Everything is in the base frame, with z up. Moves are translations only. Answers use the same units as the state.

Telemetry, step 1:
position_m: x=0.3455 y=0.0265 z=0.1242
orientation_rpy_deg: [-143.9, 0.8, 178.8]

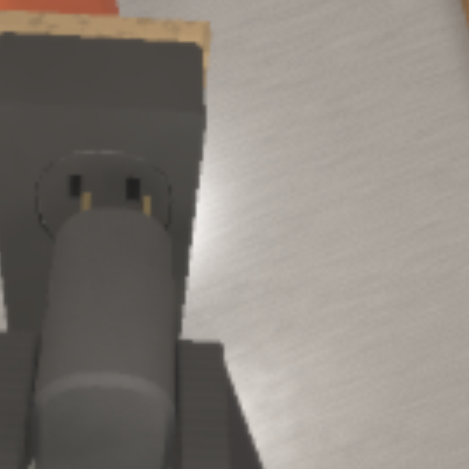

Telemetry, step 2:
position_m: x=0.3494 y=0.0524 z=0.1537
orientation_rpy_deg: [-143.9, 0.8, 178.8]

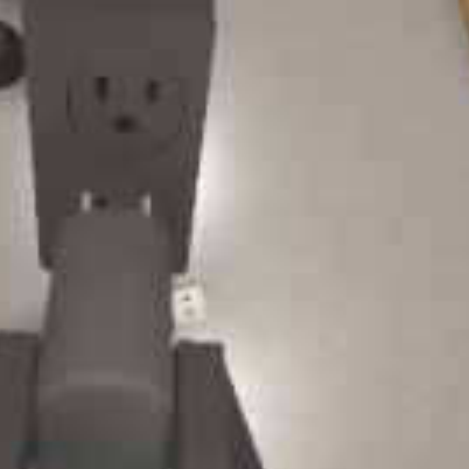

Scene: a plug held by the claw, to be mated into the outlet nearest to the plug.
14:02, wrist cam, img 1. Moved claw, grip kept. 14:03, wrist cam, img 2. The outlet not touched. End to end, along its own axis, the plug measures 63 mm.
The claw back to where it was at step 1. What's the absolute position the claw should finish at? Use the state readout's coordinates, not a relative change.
x=0.3455 y=0.0265 z=0.1242
